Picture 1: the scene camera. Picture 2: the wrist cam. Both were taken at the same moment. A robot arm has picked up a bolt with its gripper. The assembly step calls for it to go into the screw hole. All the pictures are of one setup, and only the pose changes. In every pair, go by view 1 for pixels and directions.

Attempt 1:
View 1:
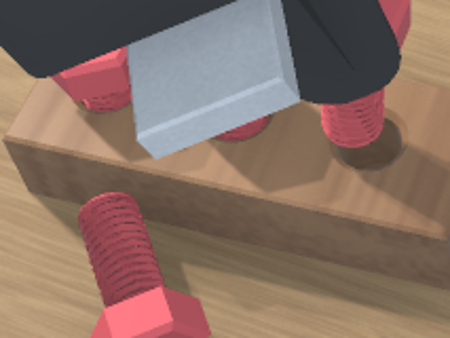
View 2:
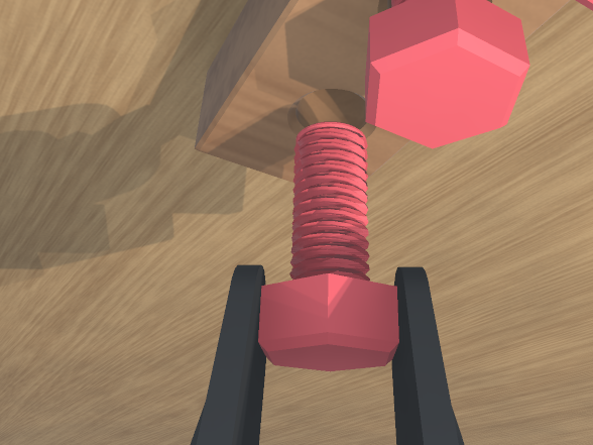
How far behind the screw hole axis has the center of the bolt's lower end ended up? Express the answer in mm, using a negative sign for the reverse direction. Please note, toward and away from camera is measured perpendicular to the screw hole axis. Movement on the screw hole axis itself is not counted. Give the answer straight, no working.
-0.2

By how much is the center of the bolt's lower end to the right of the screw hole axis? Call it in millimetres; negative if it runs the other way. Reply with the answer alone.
-2.4
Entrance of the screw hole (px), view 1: [368, 138]

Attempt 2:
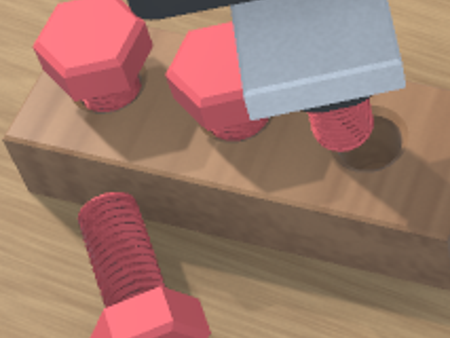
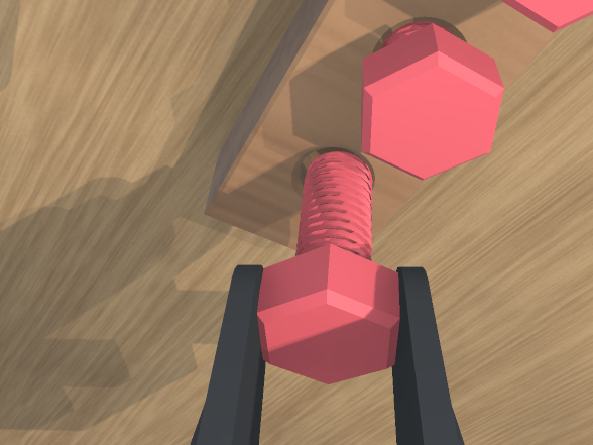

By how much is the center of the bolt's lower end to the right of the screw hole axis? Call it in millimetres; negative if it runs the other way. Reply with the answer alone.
-4.3
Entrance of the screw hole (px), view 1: [368, 138]
